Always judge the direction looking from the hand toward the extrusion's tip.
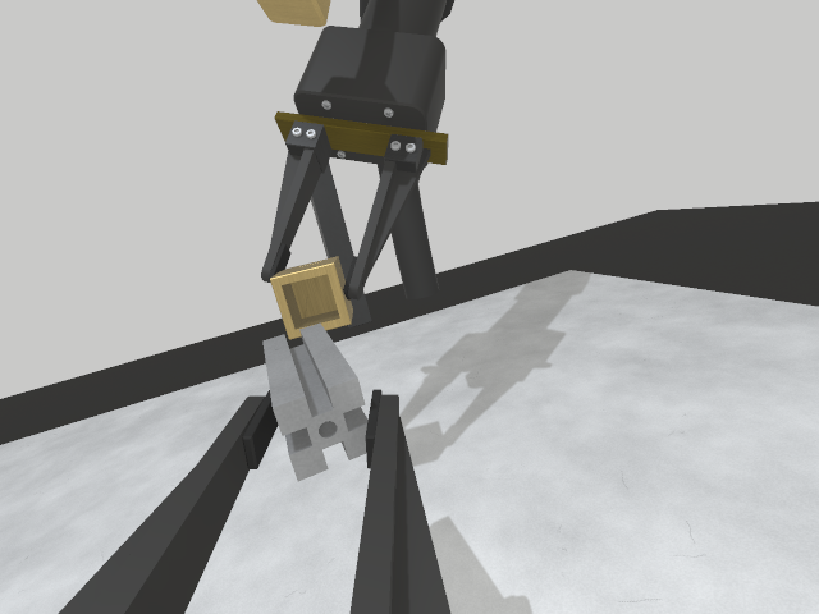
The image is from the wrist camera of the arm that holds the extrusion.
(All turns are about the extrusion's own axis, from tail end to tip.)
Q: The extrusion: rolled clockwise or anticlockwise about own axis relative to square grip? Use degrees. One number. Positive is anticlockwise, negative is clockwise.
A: 12.1
